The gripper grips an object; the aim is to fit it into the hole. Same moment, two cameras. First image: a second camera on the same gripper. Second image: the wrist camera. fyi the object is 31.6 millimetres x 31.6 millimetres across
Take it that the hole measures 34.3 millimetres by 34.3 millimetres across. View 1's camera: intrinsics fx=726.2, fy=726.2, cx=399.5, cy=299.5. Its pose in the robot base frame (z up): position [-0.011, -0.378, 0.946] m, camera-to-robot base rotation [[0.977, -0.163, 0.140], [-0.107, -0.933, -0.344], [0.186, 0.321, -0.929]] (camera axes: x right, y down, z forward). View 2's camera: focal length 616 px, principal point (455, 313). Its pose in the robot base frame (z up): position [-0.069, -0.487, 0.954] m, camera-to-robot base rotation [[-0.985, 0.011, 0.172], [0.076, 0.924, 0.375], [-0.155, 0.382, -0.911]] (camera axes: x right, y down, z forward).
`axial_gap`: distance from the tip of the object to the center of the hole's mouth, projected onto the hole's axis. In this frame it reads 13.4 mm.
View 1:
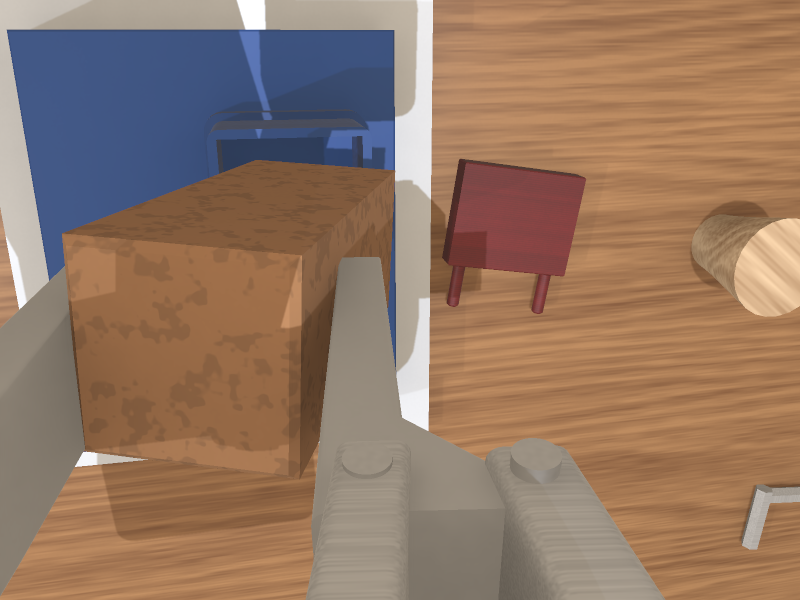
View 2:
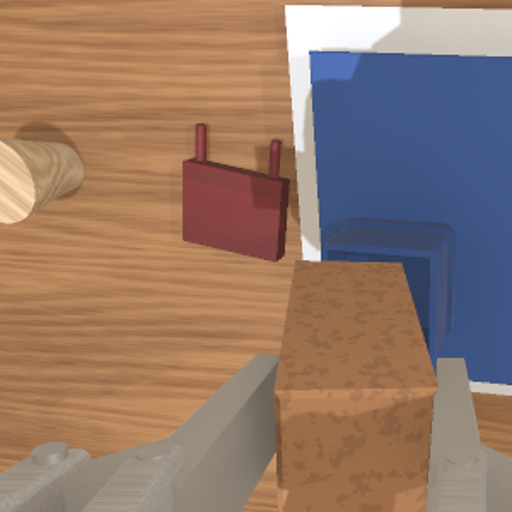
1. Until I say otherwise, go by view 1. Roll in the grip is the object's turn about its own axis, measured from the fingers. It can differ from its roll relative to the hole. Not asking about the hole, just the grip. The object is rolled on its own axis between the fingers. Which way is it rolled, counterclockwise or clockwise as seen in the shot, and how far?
Clockwise, 4°
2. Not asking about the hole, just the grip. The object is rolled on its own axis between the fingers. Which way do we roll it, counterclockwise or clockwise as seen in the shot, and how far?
Counterclockwise, 4°
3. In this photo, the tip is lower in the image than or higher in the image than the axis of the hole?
Lower
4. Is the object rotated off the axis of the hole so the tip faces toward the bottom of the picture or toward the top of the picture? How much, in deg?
1° down
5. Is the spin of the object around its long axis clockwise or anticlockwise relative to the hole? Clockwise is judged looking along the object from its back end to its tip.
Clockwise
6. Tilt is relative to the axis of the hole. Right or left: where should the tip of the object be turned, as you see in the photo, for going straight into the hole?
left
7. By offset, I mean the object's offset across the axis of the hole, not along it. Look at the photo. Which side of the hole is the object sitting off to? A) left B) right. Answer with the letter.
B
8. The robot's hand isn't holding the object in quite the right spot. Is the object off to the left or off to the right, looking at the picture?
It's off to the right.
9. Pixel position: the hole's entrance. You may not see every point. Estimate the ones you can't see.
(294, 209)
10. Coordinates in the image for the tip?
(324, 233)
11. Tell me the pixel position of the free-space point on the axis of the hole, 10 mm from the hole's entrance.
(296, 218)
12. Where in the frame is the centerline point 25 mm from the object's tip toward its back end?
(293, 261)
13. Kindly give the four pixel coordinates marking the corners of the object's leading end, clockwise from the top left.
(263, 164), (390, 174), (384, 299), (264, 287)
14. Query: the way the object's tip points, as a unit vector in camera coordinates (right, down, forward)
[0.15, -0.31, 0.94]
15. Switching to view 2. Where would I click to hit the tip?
(348, 308)
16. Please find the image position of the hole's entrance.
(379, 303)
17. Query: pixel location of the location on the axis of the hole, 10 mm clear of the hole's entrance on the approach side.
(370, 314)
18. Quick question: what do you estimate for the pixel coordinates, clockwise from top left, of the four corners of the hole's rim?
(327, 249), (430, 257), (428, 354), (332, 344)
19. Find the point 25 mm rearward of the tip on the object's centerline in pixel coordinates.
(350, 344)
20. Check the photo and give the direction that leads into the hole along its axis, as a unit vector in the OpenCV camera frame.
[0.16, -0.38, 0.91]
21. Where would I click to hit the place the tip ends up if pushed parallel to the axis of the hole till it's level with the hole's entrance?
(360, 293)
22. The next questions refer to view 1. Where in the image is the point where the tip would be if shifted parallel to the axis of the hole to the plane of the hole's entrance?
(320, 220)
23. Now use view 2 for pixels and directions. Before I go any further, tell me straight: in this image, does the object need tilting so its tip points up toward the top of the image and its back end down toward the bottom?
No
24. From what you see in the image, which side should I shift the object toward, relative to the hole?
The right
